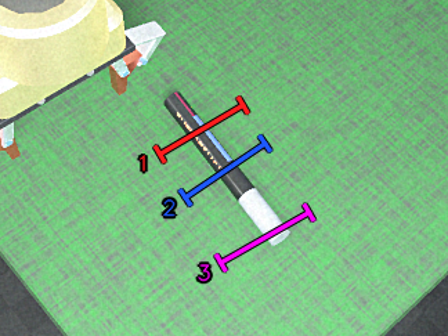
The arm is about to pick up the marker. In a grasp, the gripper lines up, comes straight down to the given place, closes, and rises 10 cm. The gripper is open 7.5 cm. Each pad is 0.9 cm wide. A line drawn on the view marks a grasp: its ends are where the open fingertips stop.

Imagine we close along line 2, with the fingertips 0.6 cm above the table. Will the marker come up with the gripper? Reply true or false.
true
